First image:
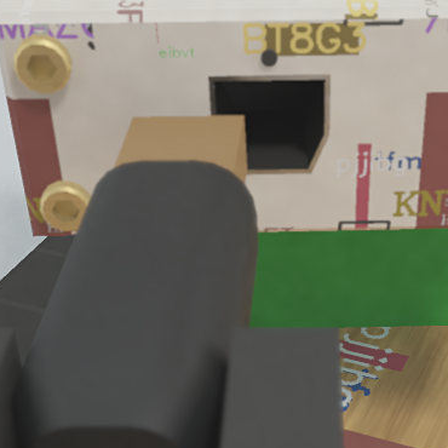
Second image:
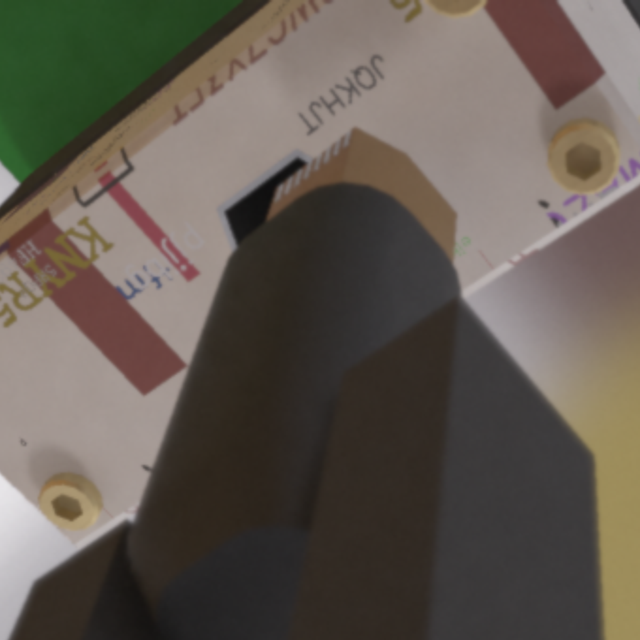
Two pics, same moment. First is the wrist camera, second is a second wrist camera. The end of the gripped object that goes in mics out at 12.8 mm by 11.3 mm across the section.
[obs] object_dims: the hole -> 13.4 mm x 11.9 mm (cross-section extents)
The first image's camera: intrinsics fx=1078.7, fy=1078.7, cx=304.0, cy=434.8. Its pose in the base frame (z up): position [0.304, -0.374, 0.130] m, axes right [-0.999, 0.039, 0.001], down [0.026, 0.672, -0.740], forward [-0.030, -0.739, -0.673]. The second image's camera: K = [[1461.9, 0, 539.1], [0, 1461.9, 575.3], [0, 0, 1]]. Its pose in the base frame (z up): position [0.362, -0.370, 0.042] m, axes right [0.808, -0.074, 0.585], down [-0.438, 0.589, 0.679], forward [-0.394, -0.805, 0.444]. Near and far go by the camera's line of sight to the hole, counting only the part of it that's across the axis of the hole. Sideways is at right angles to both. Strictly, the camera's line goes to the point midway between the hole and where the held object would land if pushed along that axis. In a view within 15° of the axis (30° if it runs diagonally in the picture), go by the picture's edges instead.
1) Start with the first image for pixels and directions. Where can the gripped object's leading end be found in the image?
(192, 161)

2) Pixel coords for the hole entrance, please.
(270, 126)

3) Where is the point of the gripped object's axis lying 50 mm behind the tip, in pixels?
(128, 418)

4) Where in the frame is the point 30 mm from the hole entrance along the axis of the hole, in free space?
(275, 259)

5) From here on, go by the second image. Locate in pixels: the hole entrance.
(302, 234)

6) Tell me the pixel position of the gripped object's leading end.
(359, 206)

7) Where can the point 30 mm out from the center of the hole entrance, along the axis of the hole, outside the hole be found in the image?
(223, 388)

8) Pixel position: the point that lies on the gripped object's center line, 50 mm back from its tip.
(292, 536)

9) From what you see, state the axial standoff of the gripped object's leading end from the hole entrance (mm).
7.5 mm

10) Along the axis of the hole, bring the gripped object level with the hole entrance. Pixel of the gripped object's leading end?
(373, 174)

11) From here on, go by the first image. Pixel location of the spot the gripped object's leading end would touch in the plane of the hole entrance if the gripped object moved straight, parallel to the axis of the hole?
(195, 132)

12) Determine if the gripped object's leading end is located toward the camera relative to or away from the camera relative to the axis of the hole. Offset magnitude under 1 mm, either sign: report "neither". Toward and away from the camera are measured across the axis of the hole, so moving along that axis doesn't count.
Away

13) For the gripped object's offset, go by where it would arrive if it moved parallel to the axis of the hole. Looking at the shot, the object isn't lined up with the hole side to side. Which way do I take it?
Right

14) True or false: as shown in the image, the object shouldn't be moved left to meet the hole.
True

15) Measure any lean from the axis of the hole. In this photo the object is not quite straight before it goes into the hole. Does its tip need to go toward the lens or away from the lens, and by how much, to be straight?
Toward the lens, 3°

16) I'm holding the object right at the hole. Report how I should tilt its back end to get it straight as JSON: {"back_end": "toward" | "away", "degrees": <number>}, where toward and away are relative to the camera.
{"back_end": "away", "degrees": 3}

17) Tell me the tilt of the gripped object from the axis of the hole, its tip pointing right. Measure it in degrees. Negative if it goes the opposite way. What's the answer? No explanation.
4

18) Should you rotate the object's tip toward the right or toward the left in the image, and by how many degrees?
Toward the left, 4°

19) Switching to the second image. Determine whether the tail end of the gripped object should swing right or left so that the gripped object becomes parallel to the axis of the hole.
Left

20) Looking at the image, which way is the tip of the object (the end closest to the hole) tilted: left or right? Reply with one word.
left
